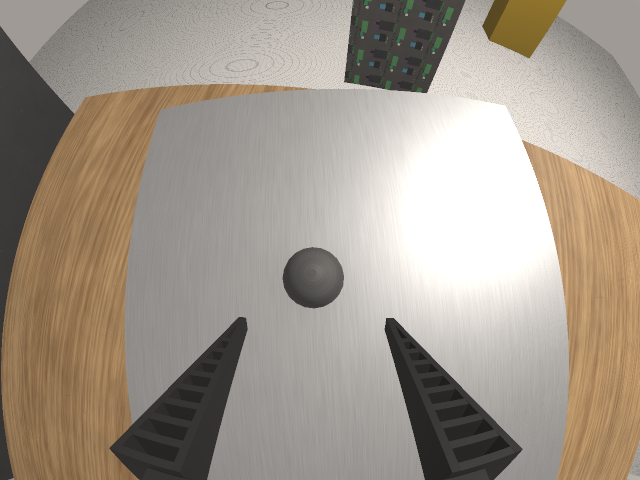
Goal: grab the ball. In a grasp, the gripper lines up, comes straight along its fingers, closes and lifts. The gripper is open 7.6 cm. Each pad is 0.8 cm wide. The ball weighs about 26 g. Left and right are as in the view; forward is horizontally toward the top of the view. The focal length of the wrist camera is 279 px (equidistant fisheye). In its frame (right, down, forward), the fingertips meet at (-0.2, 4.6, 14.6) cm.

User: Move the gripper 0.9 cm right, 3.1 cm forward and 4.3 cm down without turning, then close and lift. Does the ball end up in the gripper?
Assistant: Yes.

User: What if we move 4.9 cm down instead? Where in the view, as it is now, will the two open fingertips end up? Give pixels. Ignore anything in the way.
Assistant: (263, 323) and (368, 323)

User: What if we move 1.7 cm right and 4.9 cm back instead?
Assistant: (278, 411) and (414, 405)

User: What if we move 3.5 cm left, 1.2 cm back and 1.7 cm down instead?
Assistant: (200, 337) and (320, 343)

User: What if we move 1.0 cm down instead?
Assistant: (251, 323) and (381, 323)

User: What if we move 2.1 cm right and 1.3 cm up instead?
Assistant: (281, 325) and (428, 321)

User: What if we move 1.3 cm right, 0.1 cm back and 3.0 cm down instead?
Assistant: (276, 325) and (392, 324)

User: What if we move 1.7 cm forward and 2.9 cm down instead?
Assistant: (258, 297) and (374, 298)
